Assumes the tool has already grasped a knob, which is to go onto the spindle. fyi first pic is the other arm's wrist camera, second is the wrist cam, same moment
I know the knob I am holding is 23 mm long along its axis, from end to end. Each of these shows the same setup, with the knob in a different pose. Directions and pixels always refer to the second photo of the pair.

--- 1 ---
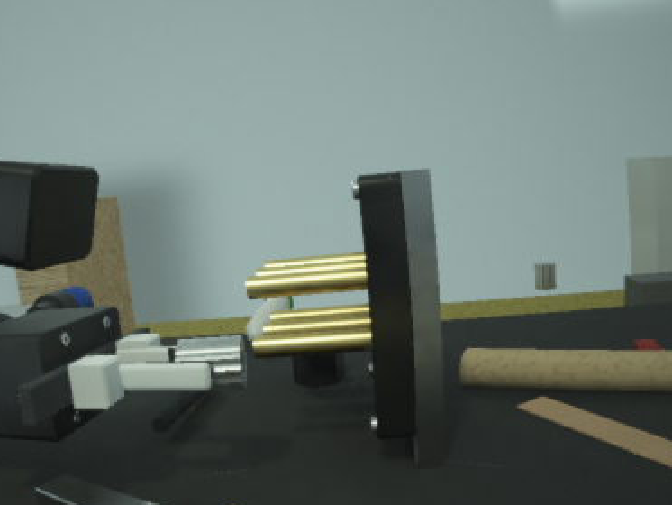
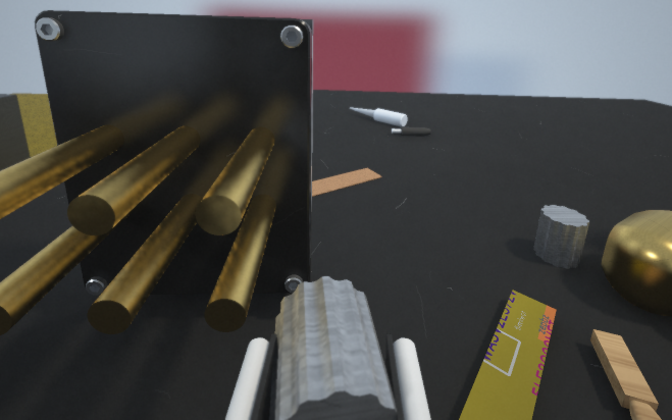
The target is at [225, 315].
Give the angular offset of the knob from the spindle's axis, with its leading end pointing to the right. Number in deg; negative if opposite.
-5
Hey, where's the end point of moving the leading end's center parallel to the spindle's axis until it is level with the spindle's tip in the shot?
[323, 312]

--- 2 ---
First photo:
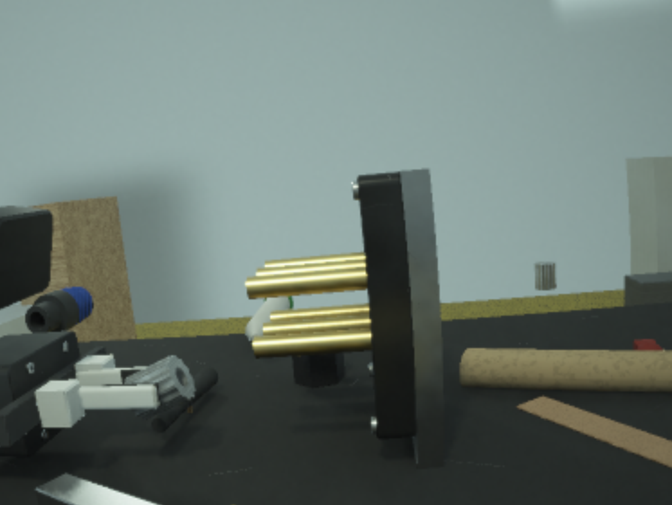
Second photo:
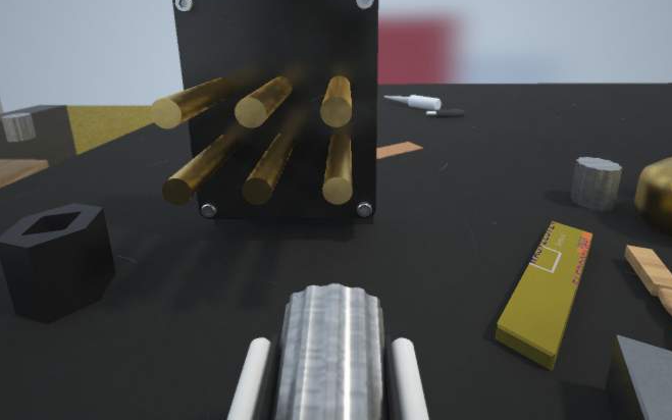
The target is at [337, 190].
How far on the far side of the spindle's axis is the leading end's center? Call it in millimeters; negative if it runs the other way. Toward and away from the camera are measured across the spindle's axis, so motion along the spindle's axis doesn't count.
11
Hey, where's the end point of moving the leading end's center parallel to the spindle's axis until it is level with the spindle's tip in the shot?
[338, 223]

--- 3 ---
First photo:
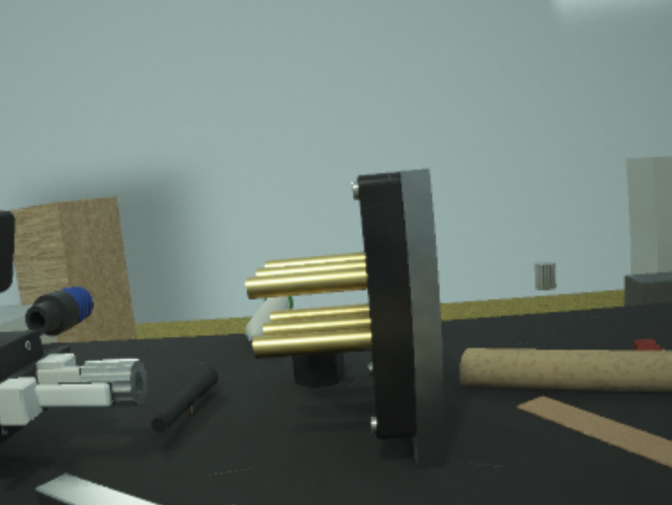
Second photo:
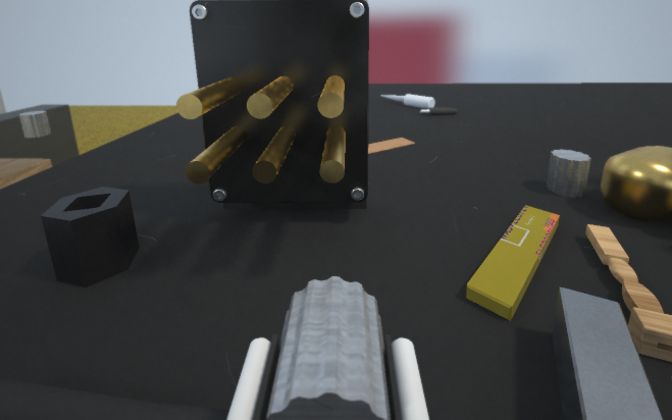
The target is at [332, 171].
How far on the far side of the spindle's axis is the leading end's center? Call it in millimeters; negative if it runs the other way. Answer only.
11
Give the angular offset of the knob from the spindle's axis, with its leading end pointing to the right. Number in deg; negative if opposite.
0
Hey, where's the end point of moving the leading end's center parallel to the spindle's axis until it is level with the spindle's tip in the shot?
[338, 201]

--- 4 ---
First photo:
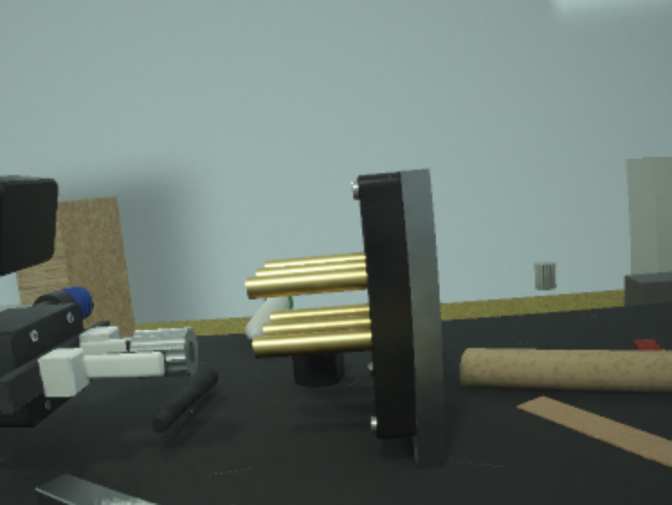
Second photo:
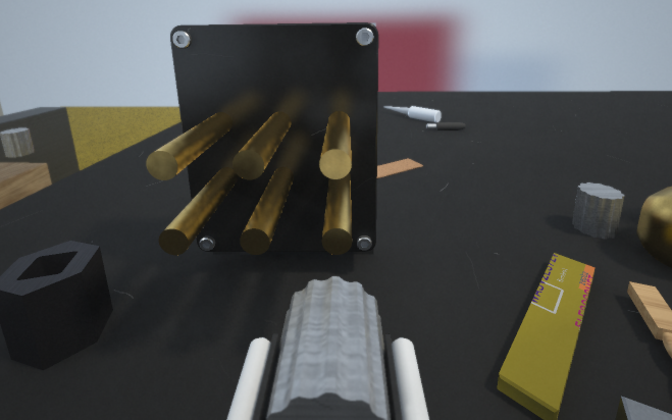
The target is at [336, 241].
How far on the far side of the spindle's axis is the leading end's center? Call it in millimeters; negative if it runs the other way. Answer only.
0
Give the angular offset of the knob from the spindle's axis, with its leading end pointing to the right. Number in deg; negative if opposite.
0
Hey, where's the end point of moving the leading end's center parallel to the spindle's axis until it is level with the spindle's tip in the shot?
[336, 241]

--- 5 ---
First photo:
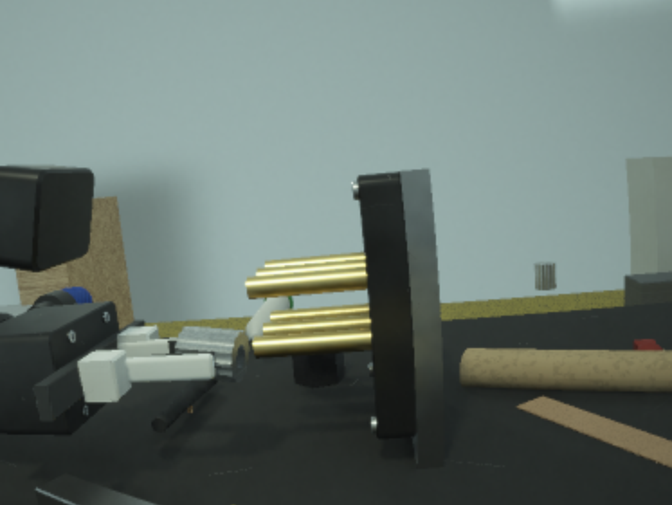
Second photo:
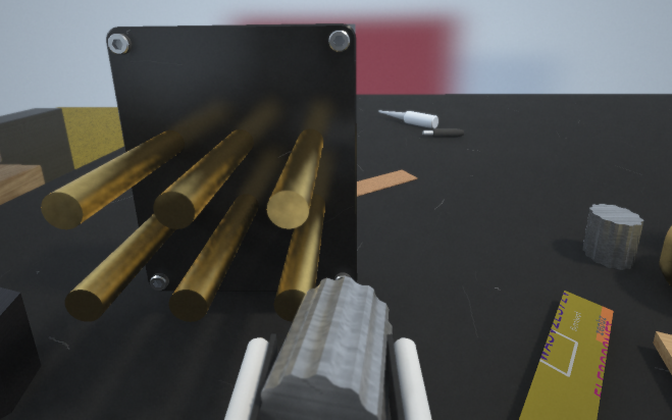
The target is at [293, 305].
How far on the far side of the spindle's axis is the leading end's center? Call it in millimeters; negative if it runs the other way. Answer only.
-1
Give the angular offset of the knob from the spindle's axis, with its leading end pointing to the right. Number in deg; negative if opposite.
10
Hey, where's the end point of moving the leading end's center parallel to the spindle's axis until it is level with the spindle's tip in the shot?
[345, 305]

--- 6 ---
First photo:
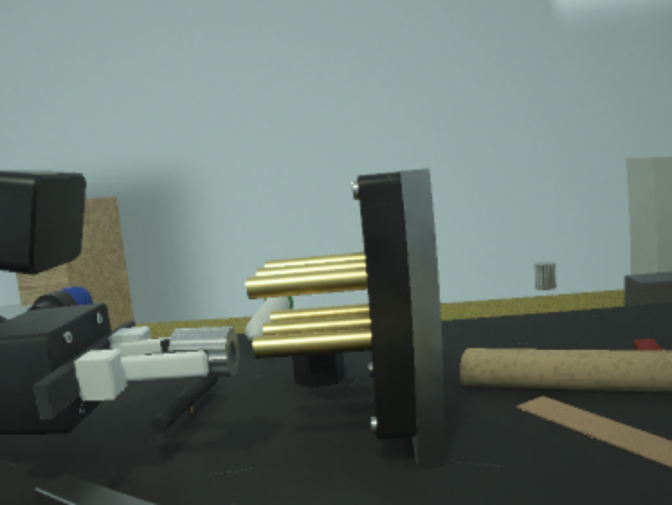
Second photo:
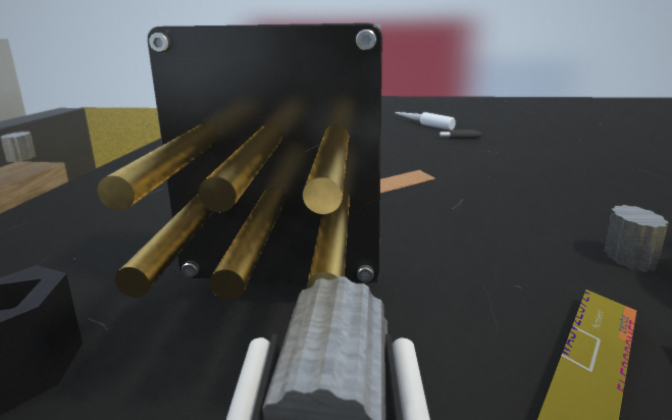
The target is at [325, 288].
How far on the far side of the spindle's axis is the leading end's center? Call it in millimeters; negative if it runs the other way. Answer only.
-1
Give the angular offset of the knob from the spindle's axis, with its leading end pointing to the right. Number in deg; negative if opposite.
3
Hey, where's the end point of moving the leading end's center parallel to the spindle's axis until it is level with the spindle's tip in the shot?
[342, 288]
